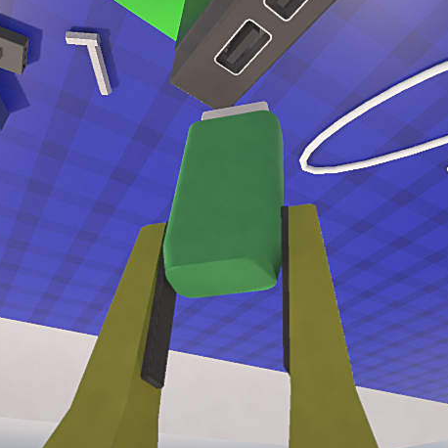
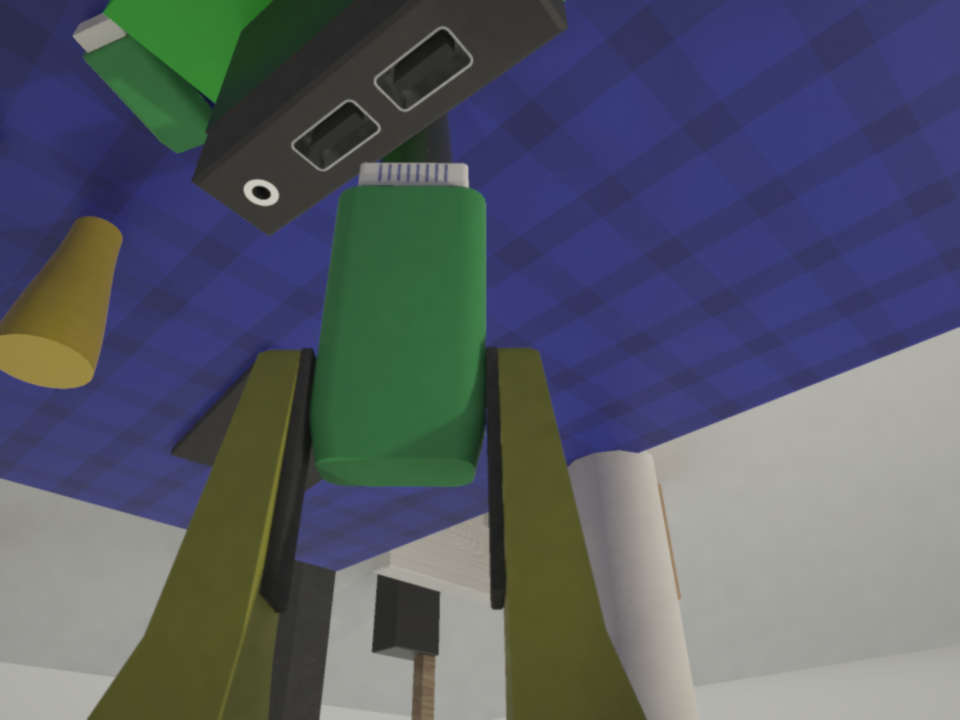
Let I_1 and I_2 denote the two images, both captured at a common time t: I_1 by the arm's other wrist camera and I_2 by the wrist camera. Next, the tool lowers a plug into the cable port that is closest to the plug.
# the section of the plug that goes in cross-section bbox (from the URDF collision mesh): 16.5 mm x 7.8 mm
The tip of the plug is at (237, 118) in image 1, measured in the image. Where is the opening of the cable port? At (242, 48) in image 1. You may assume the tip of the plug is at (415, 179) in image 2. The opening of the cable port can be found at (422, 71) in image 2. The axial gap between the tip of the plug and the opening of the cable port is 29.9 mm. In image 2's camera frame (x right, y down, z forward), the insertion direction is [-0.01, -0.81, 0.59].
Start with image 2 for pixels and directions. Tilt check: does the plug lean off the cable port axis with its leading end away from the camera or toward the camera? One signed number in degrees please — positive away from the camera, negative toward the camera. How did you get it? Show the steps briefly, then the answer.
If it were straight, the plug would be seen about 40° from end-on
It's seen about 47° from end-on
Its back end leans 47 - 40 = 7° away from the camera, so its leading end points toward the camera
=> -7
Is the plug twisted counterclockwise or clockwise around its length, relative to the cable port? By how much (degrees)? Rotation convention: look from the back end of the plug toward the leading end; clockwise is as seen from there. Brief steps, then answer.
Across its leading end, its midline runs from (363, 179) to (468, 180)
Matched to the cable port, that would run from (378, 201) to (456, 156)
So it's rolled about 38° clockwise
=> clockwise, 38°
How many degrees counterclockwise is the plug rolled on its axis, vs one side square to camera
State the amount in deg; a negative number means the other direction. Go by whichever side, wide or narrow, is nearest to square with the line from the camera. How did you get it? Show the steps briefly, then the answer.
Across its leading end, its midline runs from (363, 179) to (468, 180)
Square to the camera, that would run from (362, 174) to (467, 184)
So it's rolled about 7° counterclockwise
=> 7
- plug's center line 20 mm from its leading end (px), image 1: (232, 172)
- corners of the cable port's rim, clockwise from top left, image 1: (248, 18), (272, 36), (236, 75), (214, 60)
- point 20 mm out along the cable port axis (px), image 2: (418, 140)
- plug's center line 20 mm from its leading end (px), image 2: (408, 284)
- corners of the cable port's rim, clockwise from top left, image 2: (373, 80), (443, 26), (473, 61), (404, 111)
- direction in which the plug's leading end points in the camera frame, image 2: [0.00, -0.87, 0.49]
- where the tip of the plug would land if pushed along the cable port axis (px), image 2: (422, 71)
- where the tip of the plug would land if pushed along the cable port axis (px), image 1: (242, 48)
